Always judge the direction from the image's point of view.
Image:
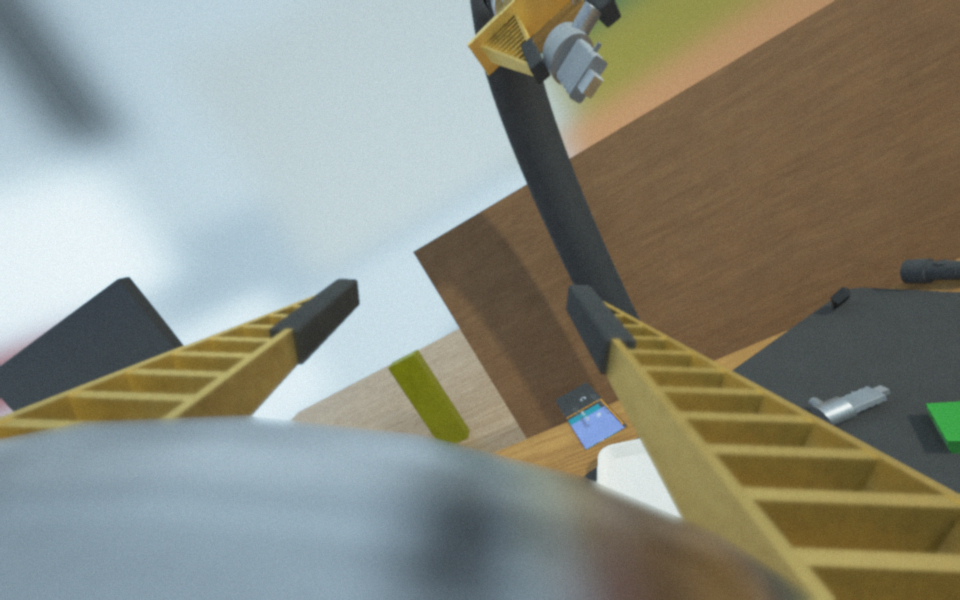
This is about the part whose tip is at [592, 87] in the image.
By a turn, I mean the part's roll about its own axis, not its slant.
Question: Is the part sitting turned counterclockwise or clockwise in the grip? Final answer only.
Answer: counterclockwise

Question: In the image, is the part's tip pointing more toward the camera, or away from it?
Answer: toward

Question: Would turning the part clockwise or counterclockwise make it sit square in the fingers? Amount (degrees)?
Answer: clockwise, 22°
